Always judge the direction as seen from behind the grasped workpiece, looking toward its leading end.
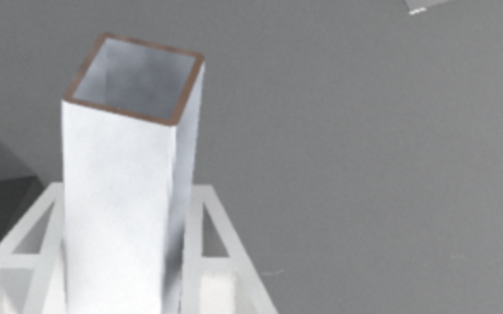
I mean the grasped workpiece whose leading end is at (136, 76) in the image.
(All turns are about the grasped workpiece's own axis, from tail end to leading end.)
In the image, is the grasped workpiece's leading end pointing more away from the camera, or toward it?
Toward
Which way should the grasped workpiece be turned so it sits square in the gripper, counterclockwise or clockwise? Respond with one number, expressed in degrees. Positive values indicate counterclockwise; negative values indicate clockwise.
-13
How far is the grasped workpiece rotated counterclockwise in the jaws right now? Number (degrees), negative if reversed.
13
